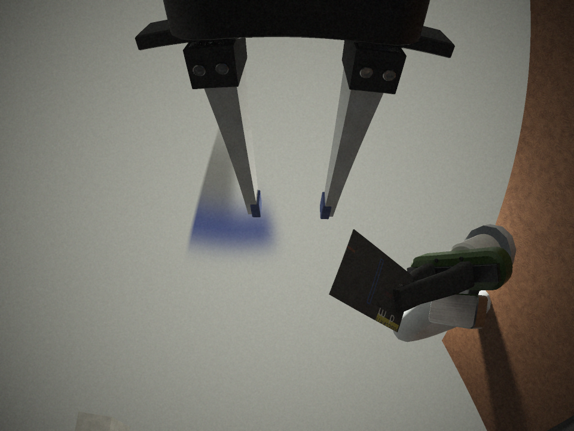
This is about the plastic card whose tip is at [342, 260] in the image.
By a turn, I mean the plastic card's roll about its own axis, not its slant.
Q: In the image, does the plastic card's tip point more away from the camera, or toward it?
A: Toward

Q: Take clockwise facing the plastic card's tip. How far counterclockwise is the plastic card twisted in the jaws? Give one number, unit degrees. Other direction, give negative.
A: 6

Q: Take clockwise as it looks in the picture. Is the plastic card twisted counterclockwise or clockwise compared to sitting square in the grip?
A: Counterclockwise

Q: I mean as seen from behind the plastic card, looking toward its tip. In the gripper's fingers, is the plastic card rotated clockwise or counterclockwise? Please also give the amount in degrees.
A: 6° clockwise
